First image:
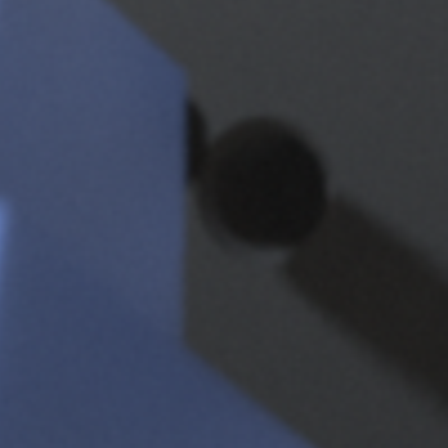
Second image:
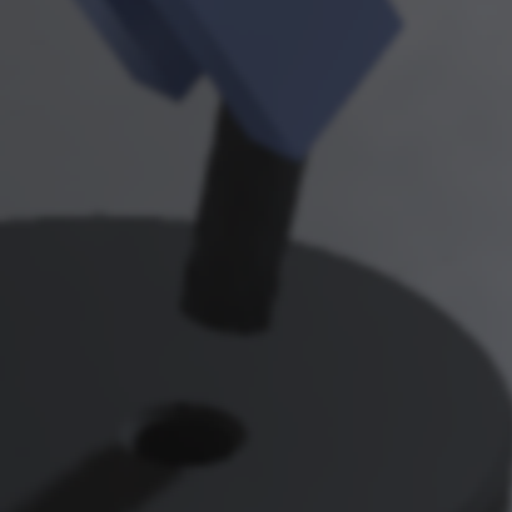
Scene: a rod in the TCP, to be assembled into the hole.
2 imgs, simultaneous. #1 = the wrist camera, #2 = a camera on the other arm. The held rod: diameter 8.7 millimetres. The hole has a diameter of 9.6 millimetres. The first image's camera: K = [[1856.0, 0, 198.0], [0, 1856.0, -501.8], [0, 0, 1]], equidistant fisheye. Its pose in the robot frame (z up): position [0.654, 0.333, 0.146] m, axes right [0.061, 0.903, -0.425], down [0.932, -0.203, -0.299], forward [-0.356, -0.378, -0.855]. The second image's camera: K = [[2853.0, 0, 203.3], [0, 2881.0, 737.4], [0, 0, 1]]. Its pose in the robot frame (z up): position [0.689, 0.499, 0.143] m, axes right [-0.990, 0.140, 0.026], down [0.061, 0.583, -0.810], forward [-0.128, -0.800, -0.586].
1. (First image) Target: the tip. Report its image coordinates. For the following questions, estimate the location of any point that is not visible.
[156, 144]

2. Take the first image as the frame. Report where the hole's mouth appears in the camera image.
[264, 191]

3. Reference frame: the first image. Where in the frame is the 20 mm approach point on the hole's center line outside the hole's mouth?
[146, 201]

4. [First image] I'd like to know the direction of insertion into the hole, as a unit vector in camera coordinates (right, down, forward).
[0.42, 0.30, 0.85]

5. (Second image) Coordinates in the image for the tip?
[224, 313]

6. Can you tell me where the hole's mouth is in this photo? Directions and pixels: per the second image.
[183, 434]

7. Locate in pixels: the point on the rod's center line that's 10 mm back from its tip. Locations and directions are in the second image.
[246, 209]

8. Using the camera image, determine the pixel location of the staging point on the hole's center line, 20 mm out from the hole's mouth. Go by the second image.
[189, 231]

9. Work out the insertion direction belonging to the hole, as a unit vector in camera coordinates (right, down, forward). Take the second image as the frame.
[-0.03, 0.81, 0.59]

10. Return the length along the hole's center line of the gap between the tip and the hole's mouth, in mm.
10 mm

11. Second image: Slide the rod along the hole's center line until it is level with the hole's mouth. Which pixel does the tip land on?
[221, 410]

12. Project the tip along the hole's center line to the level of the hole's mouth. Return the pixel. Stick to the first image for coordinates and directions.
[213, 143]

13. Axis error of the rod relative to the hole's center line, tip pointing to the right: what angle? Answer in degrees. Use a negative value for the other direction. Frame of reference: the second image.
-9

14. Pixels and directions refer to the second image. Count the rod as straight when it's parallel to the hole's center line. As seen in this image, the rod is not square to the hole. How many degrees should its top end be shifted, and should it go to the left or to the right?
9 degrees, to the left

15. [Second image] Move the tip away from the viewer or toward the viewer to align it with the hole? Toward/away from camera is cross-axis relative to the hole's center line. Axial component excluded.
toward

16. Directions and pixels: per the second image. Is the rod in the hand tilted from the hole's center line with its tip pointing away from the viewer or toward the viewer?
toward

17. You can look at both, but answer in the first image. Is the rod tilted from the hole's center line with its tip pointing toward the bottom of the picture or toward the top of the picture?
down
